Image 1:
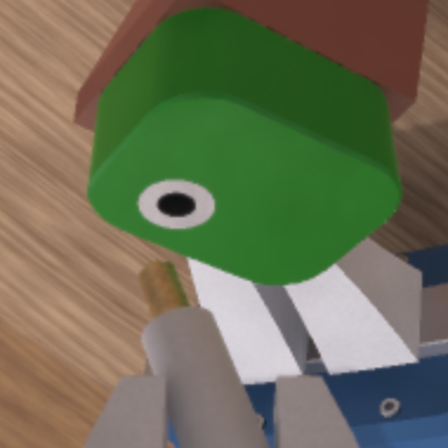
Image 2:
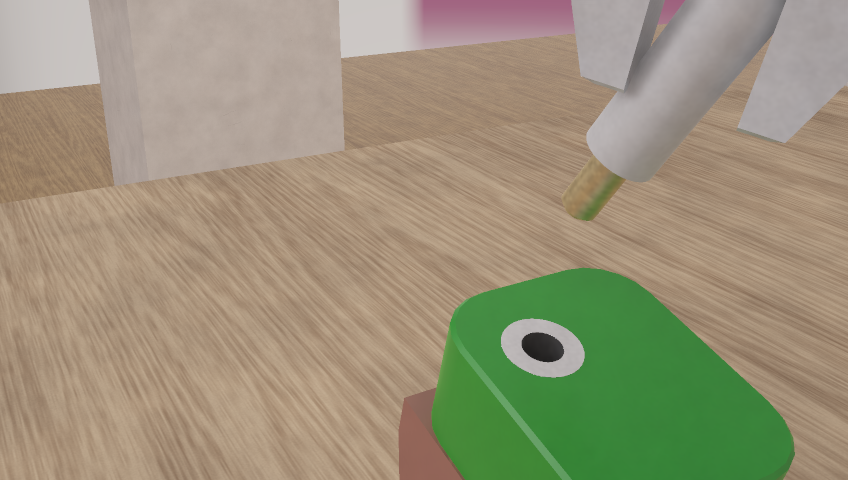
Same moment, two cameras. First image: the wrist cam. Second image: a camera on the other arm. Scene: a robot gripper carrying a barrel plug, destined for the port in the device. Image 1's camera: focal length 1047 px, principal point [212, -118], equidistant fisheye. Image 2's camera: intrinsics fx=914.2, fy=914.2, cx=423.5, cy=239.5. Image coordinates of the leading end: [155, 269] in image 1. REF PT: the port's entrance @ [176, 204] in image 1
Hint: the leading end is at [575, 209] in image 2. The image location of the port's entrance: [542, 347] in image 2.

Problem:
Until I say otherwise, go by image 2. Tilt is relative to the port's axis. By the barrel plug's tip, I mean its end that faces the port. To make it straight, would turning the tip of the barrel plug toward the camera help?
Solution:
Yes
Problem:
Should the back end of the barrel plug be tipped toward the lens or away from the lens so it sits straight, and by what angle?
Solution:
Away from the lens, 2.6°
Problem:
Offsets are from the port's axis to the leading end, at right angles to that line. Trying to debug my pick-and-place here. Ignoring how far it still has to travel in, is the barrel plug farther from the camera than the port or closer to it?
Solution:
Farther
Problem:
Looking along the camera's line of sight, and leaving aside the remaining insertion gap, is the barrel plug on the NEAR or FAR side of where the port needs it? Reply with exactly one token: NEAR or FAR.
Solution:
FAR
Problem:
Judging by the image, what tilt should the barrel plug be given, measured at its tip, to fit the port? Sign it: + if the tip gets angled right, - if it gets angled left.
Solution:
18.8°
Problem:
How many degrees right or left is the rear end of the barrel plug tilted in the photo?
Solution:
18.8° right.
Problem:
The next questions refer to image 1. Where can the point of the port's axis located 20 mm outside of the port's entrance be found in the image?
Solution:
[172, 307]
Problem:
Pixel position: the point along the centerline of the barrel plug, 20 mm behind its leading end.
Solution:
[198, 382]
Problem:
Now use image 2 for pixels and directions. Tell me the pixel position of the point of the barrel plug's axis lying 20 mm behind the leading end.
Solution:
[660, 102]
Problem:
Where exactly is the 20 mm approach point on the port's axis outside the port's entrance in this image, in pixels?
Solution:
[575, 234]
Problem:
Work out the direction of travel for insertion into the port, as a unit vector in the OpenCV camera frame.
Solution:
[-0.14, 0.80, 0.58]
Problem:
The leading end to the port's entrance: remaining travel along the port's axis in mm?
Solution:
18.7 mm
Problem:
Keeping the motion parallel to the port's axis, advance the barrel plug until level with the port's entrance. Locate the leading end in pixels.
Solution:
[546, 312]
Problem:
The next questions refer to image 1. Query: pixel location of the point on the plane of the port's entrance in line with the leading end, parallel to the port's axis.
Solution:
[160, 172]
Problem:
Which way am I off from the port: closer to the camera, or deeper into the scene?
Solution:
Closer to the camera.
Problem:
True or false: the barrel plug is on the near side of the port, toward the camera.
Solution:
True
